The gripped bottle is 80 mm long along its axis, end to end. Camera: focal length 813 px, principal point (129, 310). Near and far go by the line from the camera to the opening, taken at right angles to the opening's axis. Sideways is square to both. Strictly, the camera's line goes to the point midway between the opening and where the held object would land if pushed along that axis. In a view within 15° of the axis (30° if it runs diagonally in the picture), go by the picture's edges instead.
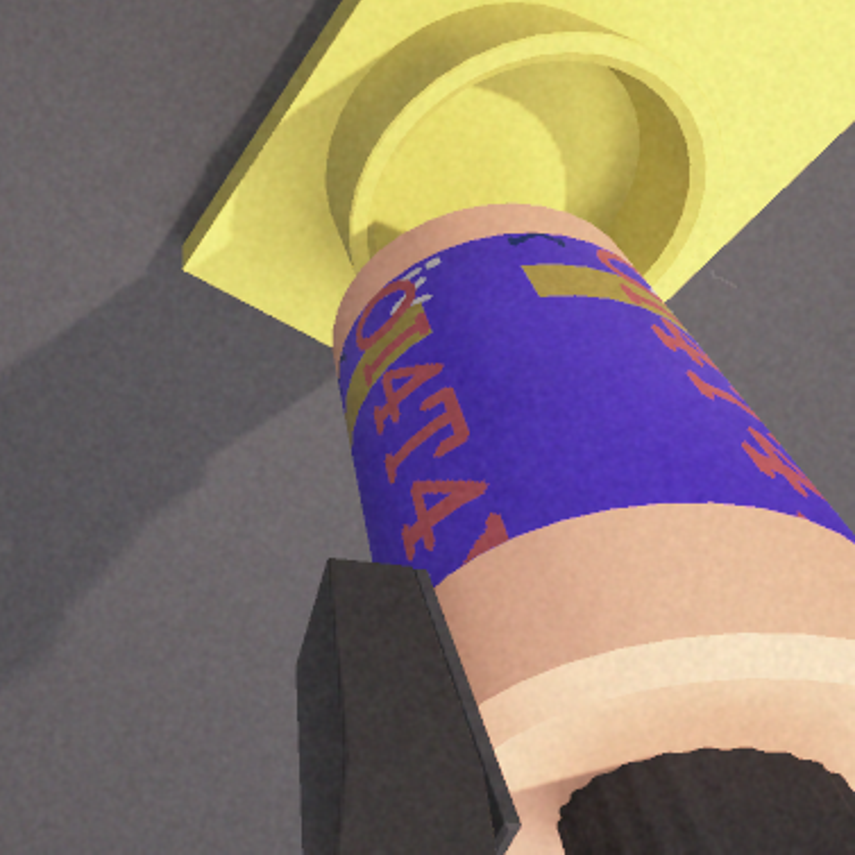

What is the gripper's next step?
Tilt the gripped bottle's rear end 4° right, pivoting on its leading end. Shift the gripped bottle 14.7 mm right and 7.4 mm to the near side. Then guide it straight in.
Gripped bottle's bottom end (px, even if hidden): (475, 325)
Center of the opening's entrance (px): (531, 216)
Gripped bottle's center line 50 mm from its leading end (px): (610, 622)
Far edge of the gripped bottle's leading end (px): (538, 403)
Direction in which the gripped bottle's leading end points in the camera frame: [0.09, -0.56, 0.82]
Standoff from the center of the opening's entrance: 4.8 mm
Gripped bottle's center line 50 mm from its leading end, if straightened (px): (643, 598)
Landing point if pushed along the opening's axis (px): (466, 309)
